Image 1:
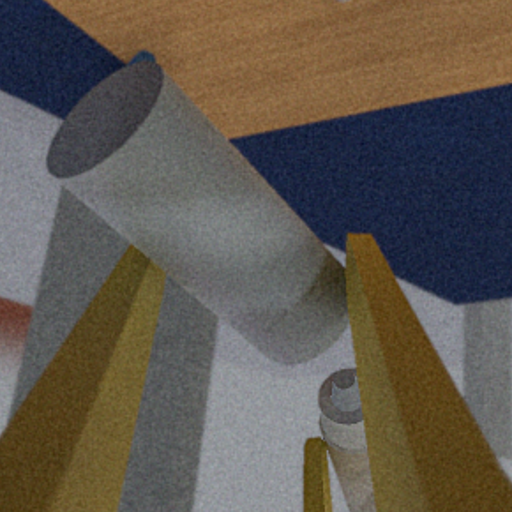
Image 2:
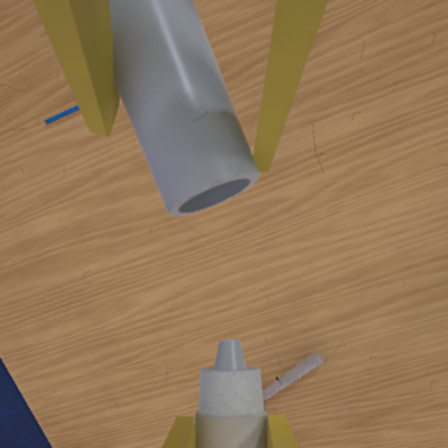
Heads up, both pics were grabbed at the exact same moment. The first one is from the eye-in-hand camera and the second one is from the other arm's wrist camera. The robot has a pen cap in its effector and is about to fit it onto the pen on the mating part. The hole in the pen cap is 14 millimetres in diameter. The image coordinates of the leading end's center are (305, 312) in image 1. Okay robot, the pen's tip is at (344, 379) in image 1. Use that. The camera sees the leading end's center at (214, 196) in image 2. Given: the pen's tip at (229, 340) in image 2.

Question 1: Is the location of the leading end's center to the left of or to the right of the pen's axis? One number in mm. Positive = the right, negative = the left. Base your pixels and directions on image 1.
-2.8

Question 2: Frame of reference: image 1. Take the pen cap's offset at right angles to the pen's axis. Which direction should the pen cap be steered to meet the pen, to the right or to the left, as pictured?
It should be steered to the right.

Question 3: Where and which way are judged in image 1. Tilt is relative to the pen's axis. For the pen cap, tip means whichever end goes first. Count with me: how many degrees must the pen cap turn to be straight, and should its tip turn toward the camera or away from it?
4.2 degrees, away from the camera.

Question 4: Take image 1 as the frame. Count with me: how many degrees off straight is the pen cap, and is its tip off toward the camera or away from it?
4.2 degrees, toward the camera.

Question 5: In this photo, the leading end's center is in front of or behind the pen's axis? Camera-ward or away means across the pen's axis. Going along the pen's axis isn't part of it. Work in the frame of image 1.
In front

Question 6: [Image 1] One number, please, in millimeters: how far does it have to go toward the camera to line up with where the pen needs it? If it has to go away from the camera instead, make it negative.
-3.5 mm

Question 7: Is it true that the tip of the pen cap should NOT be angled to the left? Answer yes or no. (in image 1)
no
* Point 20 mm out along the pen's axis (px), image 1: (324, 312)
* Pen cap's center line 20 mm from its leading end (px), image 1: (227, 236)
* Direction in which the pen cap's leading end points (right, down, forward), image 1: [0.55, 0.59, 0.59]
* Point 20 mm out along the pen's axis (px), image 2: (227, 232)
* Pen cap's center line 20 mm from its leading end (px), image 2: (170, 86)
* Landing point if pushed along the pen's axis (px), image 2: (217, 341)
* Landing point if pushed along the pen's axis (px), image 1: (333, 401)
